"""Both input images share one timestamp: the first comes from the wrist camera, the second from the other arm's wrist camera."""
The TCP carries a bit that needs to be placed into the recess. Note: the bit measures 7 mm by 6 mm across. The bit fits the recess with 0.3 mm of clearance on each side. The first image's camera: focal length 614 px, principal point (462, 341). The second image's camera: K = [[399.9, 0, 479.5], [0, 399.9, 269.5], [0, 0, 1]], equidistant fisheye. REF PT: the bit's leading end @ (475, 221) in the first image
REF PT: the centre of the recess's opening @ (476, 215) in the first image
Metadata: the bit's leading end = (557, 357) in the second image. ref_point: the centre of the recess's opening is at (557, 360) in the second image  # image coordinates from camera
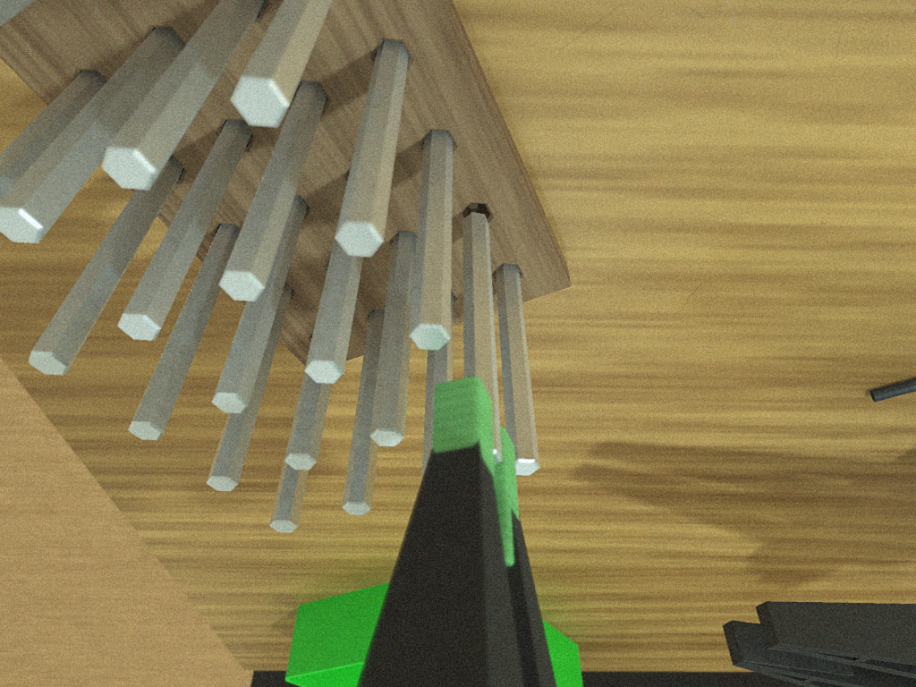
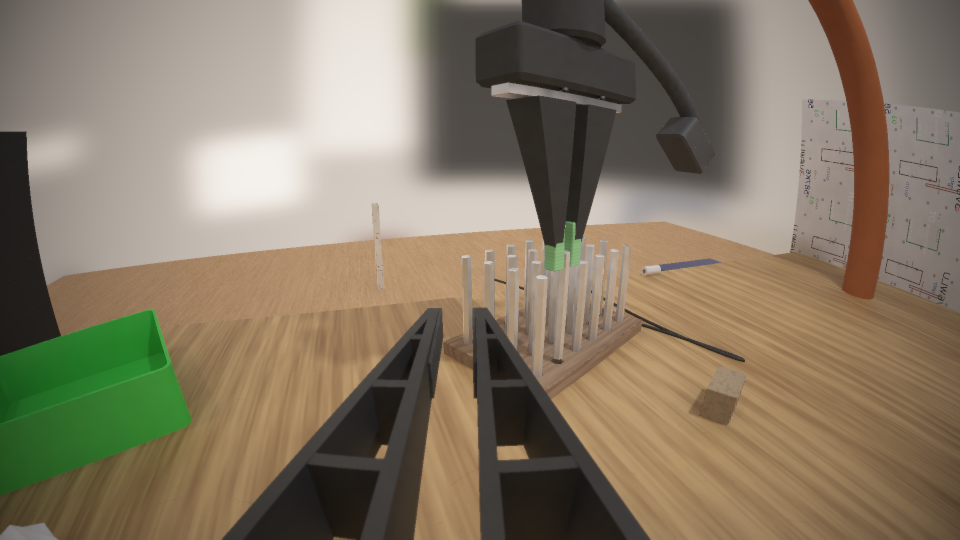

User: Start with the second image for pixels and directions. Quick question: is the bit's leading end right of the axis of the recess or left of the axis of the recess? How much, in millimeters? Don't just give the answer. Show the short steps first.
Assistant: Tip at (557, 357), recess at (557, 360)
Gap along the axis ≈ 2.4 mm
Pushed straight in, it lands at (557, 360)
Its miss has a component of 0.3 px left
Scale that way ≈ 1.49 px/mm
Offset = 0.3 / 1.49 = 0.2 mm
So: Left, 0.2 mm
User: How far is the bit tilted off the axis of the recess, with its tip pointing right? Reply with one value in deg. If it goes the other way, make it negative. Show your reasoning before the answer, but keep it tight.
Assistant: Tip at (557, 357)
50 mm back along its center line: (562, 286)
If it were straight, that would be at (562, 286)
The difference has a component of 0.0 px left
At about 1.61 px/mm, that's 0.0 / 1.61 = 0.0 mm
Its tail end leans asin(0.0 / 50) = 0° that way
So: 0
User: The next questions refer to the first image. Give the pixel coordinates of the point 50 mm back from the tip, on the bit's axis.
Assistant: (480, 366)
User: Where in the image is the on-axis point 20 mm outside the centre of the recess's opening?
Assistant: (477, 264)
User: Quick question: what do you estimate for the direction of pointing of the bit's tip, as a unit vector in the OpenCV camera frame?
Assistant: [0.00, -0.73, 0.69]
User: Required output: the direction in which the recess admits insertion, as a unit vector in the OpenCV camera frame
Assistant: [0.00, -0.73, 0.69]
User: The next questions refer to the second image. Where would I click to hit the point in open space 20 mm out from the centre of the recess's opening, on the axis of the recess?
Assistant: (559, 334)
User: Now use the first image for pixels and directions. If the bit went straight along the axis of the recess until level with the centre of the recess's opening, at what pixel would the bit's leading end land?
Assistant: (475, 216)
